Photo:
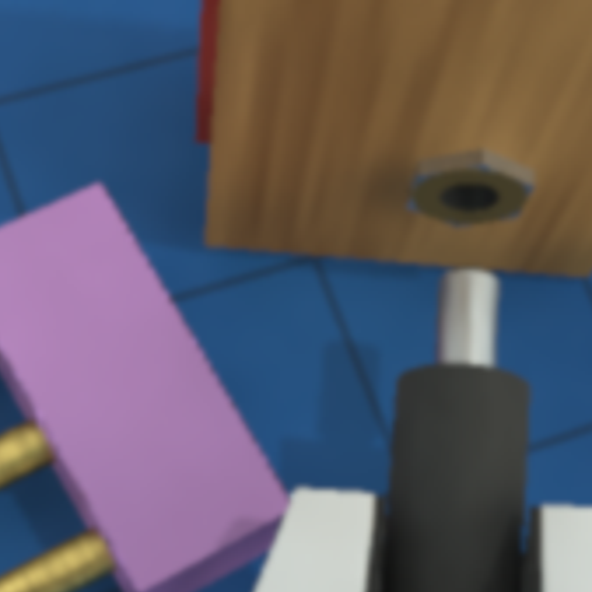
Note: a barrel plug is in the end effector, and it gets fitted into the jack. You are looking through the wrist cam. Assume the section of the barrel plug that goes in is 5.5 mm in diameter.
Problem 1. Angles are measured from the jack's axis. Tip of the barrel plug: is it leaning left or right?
Right.
